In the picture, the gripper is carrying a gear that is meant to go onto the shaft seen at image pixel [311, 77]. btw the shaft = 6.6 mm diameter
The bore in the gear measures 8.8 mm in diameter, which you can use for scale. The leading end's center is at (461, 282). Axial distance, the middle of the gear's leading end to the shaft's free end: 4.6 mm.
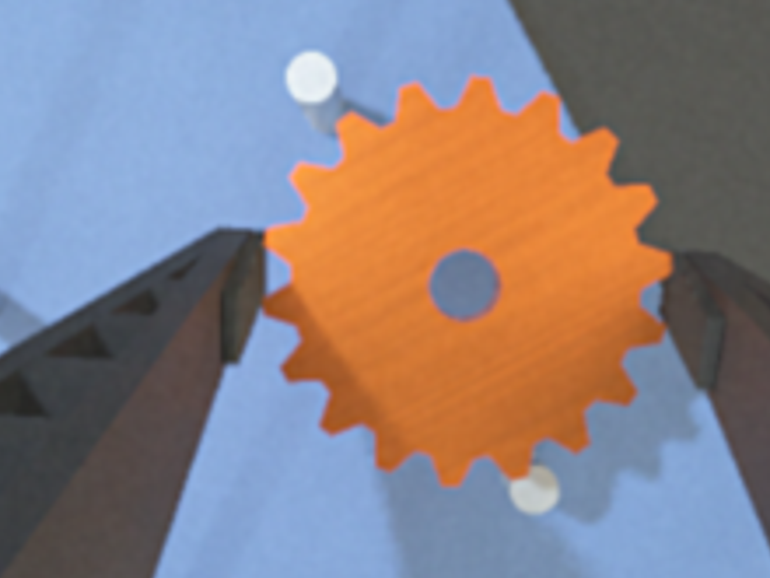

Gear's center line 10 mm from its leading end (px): (465, 285)
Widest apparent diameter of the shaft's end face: 50 px
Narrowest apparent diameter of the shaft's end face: 49 px
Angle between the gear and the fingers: 17°
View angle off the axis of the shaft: 12°
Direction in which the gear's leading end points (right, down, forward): [0.02, -0.11, 0.99]
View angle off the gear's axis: 3°
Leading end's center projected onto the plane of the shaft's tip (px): (459, 283)
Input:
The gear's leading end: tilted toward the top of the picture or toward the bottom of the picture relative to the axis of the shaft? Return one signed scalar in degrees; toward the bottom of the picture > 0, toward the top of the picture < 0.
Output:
-3
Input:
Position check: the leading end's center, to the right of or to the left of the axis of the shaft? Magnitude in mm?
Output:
Right, 20.0 mm
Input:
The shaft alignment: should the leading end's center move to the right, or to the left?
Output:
Left
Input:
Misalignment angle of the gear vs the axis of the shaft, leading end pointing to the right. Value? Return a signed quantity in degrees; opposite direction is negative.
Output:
0
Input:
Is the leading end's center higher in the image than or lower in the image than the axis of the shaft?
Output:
Lower
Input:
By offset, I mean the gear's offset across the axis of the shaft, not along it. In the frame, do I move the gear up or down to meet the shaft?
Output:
up
